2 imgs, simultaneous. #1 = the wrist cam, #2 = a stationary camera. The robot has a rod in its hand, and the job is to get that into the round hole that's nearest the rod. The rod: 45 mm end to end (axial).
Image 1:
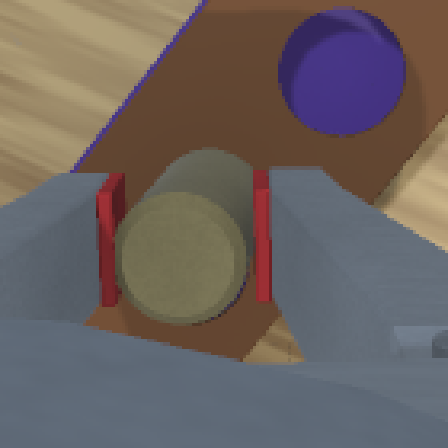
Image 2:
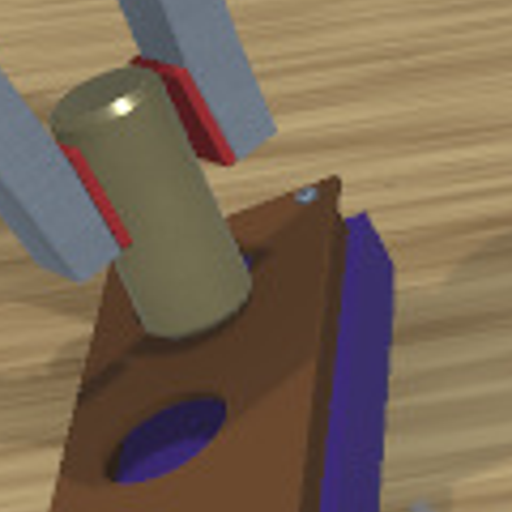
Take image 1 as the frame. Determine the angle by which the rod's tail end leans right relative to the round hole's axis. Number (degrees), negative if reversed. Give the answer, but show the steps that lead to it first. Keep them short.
Tip at [211, 201]
30 mm back along its center line: [190, 238]
If it were straight, that would be at [207, 235]
The difference has a component of 16.6 px left
At about 6.16 px/mm, that's 16.6 / 6.16 = 2.7 mm
Its tail end leans asin(2.7 / 30) = 5° that way, so its tip points right
So: -5
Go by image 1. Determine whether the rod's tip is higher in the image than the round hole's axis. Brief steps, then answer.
Tip at [211, 201], round hole at [186, 265]
Gap along the axis ≈ 1.4 mm
Pushed straight in, it lands at [211, 200]
Its miss has a component of 65.3 px up in the image
Scale that way ≈ 5.13 px/mm
Offset = 65.3 / 5.13 = 12.7 mm
So: Yes
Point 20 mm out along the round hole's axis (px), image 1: [181, 293]
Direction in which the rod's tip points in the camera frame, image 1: [0.07, -0.21, 0.97]
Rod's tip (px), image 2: [201, 311]
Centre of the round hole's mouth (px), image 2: [192, 285]
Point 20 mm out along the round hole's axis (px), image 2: [141, 198]
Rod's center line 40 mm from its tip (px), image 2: [111, 116]
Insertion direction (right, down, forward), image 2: [0.45, 0.80, 0.40]
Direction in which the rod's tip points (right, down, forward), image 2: [0.39, 0.85, 0.35]
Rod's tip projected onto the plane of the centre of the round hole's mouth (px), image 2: [205, 317]
